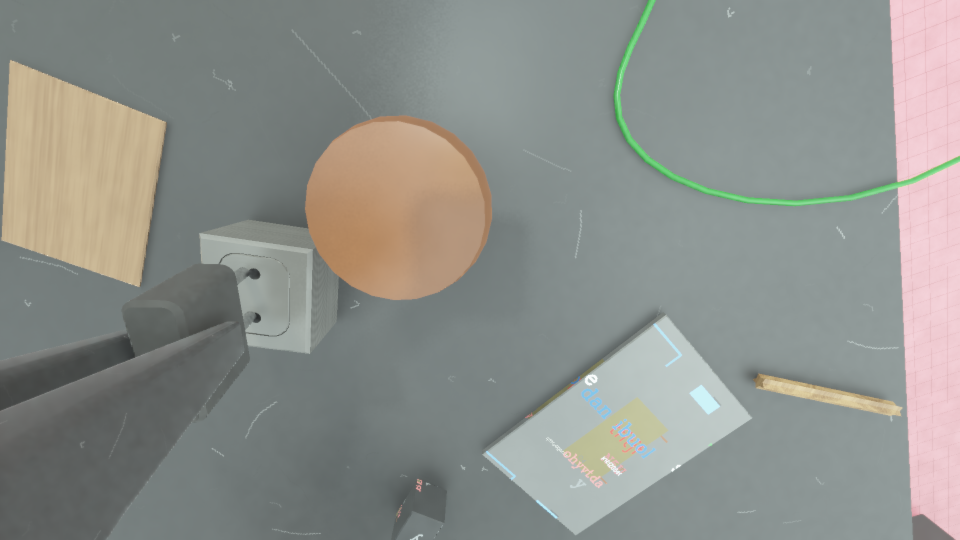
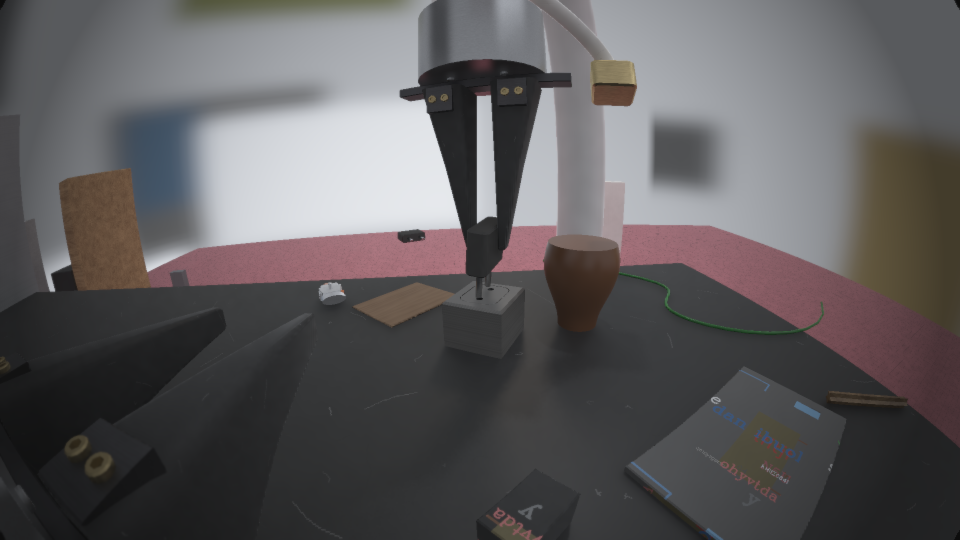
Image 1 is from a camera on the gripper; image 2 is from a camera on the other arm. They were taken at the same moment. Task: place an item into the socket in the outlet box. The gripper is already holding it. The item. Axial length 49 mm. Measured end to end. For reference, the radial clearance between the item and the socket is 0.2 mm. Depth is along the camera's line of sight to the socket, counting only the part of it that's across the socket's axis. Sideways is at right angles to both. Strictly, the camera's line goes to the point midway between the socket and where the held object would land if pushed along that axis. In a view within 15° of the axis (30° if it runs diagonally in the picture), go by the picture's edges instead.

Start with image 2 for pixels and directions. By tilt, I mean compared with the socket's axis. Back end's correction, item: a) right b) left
b
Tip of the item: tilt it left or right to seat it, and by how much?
Right by 4°
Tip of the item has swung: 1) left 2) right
1
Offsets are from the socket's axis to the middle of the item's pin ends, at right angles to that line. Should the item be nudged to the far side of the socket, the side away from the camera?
No
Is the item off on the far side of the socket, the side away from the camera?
Yes
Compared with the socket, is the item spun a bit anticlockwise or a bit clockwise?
anticlockwise
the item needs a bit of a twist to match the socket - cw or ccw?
cw
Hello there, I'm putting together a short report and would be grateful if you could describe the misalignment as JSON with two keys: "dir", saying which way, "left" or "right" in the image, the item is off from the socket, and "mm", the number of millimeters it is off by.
{"dir": "left", "mm": 1.5}
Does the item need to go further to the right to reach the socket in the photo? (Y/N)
Y
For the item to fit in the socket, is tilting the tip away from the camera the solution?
No
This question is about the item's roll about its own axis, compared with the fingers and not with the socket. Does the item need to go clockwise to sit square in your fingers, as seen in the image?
No
